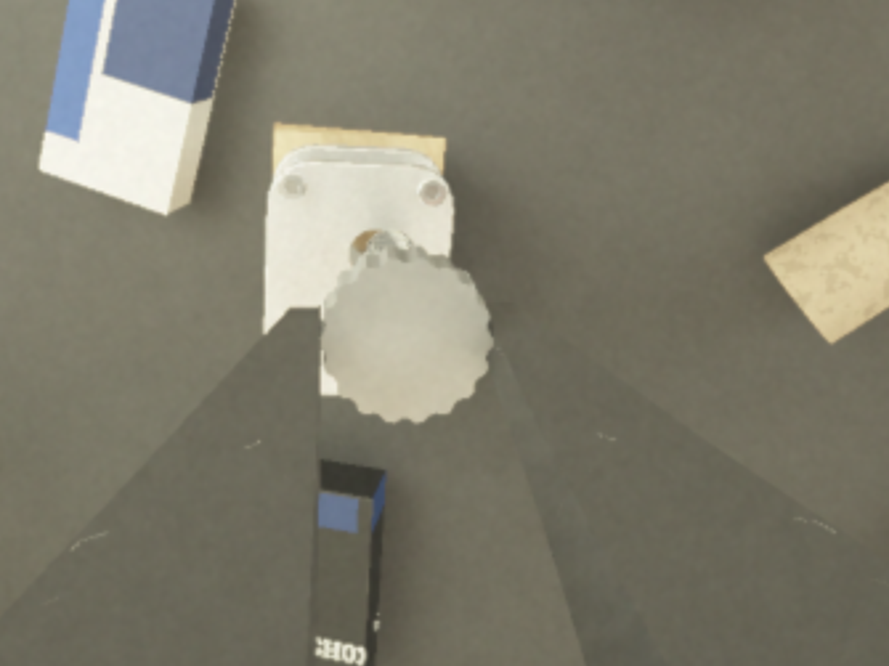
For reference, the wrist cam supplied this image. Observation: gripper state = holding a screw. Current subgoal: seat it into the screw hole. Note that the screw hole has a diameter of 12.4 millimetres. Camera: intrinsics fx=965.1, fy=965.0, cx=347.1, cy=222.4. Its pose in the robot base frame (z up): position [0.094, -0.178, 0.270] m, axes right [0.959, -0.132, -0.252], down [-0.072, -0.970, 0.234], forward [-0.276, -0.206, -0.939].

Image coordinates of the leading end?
[390, 254]
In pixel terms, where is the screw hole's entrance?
[374, 254]
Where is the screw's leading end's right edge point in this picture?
[415, 250]
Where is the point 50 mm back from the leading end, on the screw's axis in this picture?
[402, 322]
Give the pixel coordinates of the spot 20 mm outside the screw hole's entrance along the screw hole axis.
[378, 281]
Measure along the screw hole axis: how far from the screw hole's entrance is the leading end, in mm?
8 mm
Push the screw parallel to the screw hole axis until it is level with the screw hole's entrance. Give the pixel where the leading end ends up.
[388, 244]
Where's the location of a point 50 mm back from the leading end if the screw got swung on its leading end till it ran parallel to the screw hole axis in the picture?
[405, 335]
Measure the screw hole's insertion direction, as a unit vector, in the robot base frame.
[-0.26, 0.05, -0.97]
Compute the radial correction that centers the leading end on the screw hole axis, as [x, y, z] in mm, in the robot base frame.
[-3.5, -2.0, 0.8]
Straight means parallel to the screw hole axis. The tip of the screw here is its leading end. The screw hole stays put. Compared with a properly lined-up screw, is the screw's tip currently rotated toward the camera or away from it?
The tip is rotated 3° away from the camera.
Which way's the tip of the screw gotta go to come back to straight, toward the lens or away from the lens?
Toward
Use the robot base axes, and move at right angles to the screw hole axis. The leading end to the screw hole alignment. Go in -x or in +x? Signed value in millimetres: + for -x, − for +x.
3
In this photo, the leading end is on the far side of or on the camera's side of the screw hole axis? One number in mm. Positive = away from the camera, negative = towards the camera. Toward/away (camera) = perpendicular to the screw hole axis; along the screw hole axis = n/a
-2
